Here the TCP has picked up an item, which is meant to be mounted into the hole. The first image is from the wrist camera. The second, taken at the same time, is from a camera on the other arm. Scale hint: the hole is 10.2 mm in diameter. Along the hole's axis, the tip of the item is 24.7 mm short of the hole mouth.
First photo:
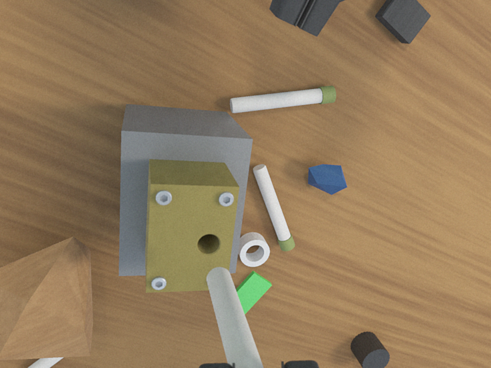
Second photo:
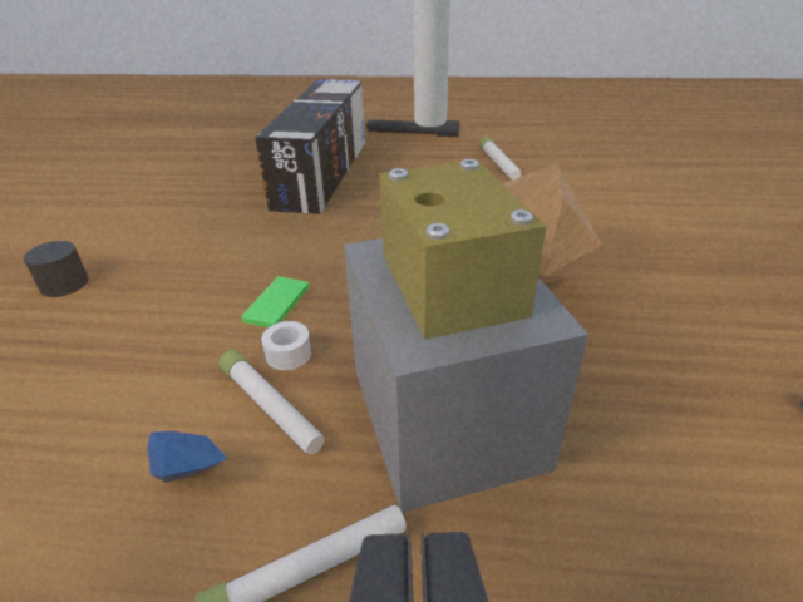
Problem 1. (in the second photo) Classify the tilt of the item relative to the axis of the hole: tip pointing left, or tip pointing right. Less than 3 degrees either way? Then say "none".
none
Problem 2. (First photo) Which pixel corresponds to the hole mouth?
(208, 244)
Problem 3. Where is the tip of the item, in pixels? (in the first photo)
(218, 276)
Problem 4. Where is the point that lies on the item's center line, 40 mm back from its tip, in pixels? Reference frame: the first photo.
(240, 348)
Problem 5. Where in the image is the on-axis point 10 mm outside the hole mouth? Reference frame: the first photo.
(212, 256)
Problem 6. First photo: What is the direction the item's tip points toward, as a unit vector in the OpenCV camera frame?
[-0.23, -0.36, 0.90]
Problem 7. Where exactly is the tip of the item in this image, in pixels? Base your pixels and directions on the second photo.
(430, 121)
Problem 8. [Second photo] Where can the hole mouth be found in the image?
(430, 198)
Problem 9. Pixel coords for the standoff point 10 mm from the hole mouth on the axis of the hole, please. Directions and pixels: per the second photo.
(430, 169)
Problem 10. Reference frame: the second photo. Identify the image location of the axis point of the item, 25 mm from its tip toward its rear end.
(431, 30)
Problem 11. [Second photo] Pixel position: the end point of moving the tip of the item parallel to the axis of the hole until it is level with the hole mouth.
(429, 197)
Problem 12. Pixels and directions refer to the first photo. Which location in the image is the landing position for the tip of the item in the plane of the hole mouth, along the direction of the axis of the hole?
(208, 246)
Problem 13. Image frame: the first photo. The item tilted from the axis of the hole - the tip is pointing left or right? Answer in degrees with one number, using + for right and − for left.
0
